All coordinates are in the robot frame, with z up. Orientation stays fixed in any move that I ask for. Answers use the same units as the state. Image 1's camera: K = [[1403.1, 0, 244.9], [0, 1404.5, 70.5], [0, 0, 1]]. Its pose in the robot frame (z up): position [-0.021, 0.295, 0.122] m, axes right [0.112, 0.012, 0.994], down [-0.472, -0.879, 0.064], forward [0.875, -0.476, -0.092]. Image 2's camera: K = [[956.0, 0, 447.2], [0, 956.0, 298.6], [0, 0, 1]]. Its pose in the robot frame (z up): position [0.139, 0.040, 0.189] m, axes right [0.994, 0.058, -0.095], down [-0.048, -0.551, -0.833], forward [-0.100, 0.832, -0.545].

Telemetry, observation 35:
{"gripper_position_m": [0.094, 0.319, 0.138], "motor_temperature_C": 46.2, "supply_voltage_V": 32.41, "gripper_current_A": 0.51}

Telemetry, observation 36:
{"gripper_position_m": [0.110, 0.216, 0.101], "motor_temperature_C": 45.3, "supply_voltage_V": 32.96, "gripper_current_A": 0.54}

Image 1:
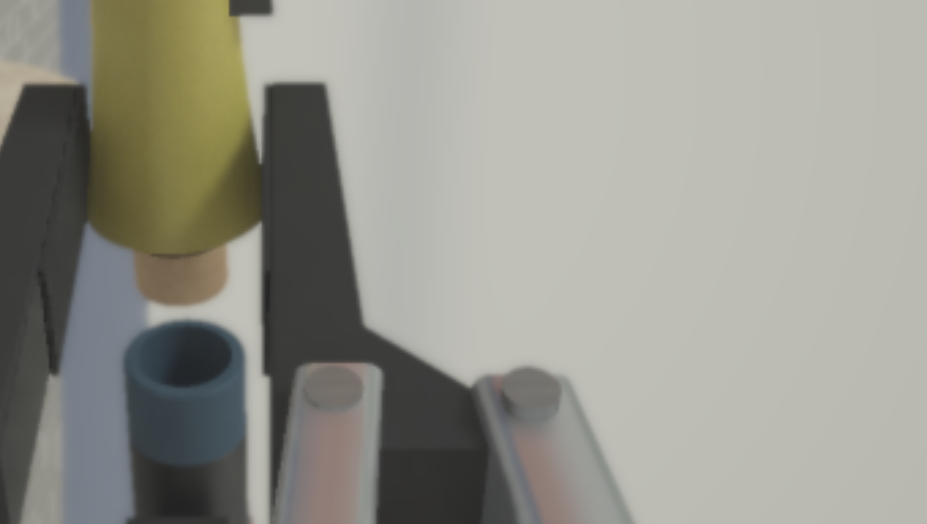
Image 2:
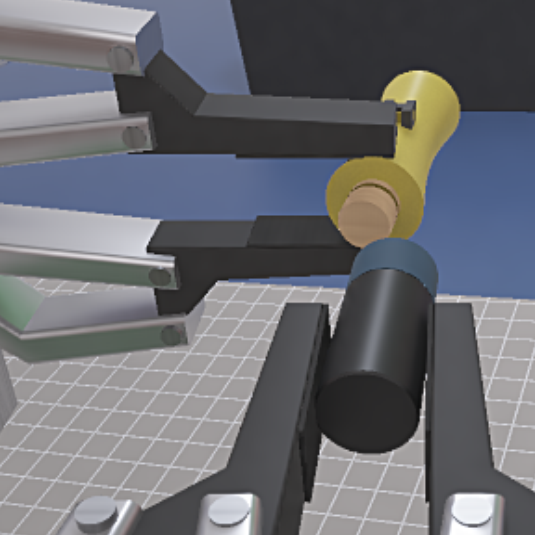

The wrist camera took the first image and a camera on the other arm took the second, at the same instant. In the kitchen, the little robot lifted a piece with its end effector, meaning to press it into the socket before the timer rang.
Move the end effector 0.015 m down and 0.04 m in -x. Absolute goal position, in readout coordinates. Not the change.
[0.070, 0.216, 0.086]

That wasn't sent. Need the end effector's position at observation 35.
[0.094, 0.319, 0.138]

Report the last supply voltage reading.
32.96 V

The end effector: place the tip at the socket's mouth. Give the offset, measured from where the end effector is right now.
[0.008, -0.017, -0.001]
